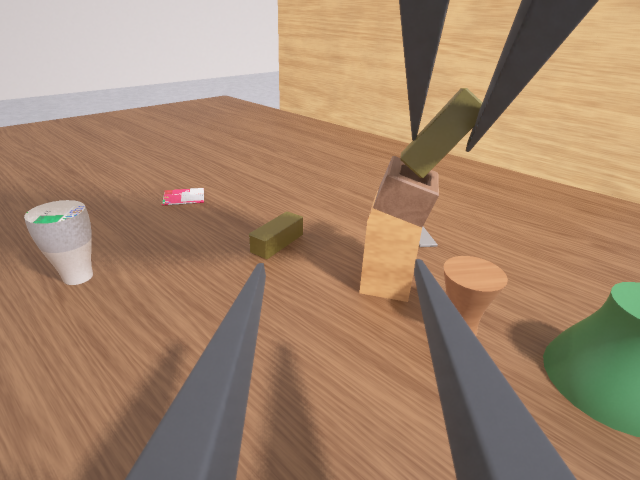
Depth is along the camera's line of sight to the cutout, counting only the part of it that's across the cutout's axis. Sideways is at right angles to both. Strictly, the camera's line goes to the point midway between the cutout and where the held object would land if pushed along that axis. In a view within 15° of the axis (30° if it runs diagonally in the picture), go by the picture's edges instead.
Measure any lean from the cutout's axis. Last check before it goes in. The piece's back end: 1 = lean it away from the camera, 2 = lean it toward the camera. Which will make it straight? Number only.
2
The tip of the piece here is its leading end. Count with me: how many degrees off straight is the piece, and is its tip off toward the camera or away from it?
10 degrees, toward the camera.
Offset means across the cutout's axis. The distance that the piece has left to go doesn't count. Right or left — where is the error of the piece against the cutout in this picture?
Left
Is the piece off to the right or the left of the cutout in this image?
The left
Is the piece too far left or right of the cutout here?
left
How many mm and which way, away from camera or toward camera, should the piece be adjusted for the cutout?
5.2 mm away from the camera.
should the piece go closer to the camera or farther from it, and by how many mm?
farther from the camera, 5.2 mm
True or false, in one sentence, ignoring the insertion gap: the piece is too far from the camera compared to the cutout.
False, it is not too far from the camera.
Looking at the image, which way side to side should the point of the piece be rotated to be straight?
Right
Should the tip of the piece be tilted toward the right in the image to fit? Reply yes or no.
yes
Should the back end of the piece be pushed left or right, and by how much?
Left, 19°
